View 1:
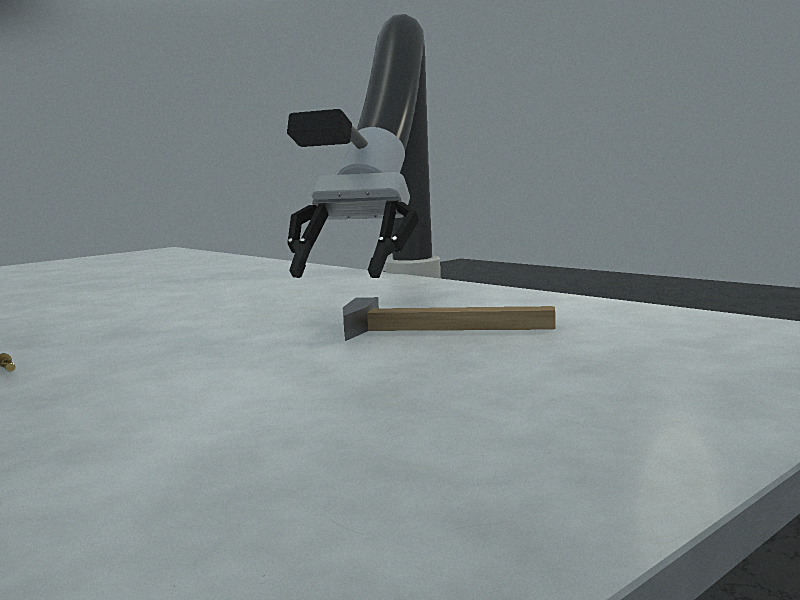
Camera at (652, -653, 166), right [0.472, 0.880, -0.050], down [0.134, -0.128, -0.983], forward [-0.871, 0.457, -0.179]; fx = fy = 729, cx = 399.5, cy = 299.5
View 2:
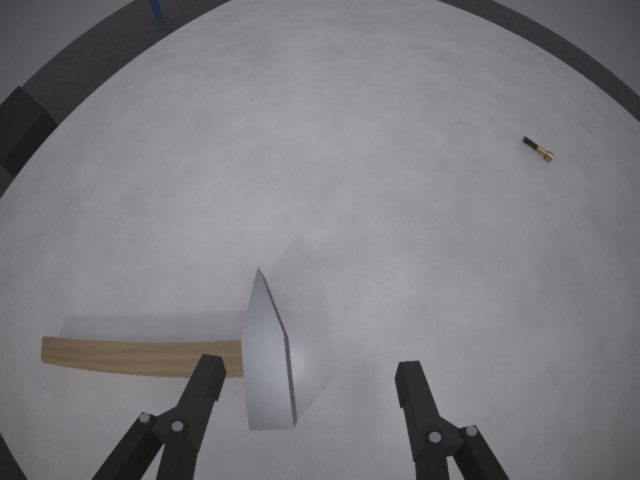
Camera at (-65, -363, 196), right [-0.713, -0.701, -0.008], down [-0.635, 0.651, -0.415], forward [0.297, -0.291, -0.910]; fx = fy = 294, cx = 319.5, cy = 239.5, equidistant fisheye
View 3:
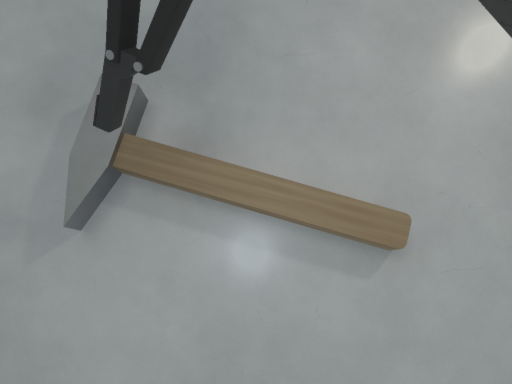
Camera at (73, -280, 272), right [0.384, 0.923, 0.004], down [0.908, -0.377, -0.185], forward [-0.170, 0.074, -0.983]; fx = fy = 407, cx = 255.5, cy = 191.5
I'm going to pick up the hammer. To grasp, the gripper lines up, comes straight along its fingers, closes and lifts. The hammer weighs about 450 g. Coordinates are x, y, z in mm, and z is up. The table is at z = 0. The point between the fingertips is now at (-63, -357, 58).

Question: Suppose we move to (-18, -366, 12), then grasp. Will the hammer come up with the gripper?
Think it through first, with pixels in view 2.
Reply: Open fingertips: (214, 305) and (336, 310)
Their height above the table: 12 mm
Way in: clear.
The fingers overlap it by 28 mm from their tips.
Width at the pads: 24 mm
Once gripped, the pads press on it about 10° from head-on.
Weight: about 450 g
Center of mass: (249, 363)
The pads can hold that.
Answer: Yes.

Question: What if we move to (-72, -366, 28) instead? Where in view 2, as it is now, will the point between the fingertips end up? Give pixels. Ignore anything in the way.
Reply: (336, 369)

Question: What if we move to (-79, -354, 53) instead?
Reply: (329, 397)

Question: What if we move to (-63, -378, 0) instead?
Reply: (335, 347)

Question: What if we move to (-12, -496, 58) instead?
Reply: (405, 144)

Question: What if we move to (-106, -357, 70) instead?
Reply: (382, 437)

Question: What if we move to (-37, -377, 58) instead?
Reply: (302, 302)

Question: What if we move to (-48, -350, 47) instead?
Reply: (280, 359)

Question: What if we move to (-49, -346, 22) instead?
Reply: (282, 366)
